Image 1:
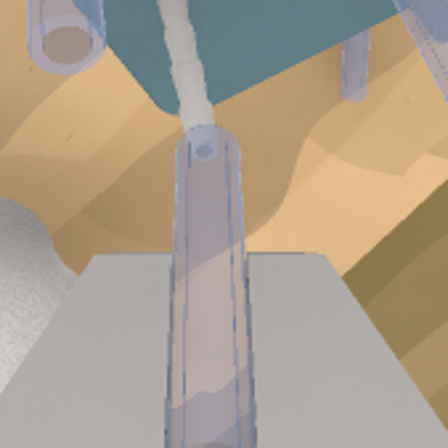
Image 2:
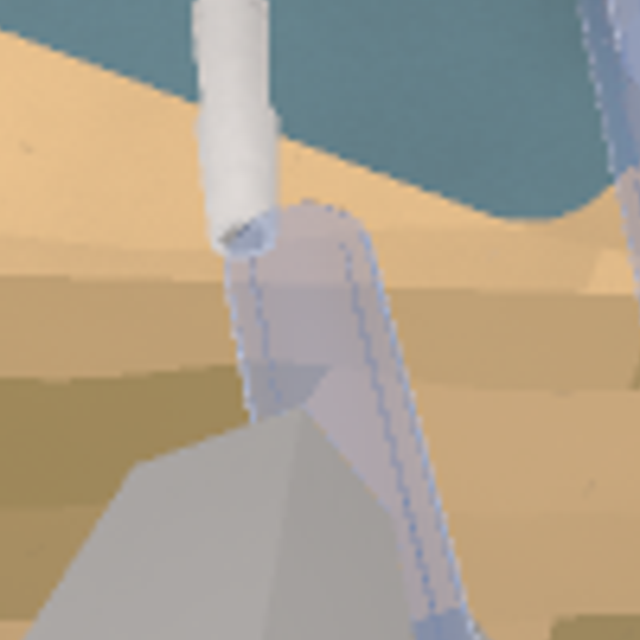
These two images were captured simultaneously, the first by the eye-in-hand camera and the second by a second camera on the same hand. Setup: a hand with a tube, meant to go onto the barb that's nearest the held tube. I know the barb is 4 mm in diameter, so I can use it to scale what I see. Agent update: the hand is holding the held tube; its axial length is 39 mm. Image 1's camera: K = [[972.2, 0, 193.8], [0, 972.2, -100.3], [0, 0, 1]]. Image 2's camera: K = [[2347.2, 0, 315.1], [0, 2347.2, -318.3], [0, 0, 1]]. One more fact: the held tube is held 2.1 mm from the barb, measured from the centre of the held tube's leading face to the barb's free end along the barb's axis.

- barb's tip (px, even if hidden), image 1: (204, 151)
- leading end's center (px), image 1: (208, 148)
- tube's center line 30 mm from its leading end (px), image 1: (210, 372)
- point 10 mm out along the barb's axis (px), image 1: (219, 221)
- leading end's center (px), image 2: (297, 258)
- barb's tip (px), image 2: (243, 238)
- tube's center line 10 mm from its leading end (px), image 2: (333, 419)
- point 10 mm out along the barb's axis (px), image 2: (254, 430)
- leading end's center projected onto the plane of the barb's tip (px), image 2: (294, 219)
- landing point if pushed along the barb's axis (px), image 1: (204, 134)
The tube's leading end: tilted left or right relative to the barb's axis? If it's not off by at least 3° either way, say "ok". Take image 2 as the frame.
left
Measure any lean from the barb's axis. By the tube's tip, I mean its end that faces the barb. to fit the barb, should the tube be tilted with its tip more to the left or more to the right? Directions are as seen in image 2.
right
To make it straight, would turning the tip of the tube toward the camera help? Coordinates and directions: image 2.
Yes
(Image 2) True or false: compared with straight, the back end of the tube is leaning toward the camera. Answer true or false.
true
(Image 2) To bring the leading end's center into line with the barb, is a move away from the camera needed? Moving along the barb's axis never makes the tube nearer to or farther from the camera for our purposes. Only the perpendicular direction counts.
yes
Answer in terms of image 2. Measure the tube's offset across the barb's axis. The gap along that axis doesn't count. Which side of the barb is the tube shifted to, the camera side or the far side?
The camera side, 1.2 mm.
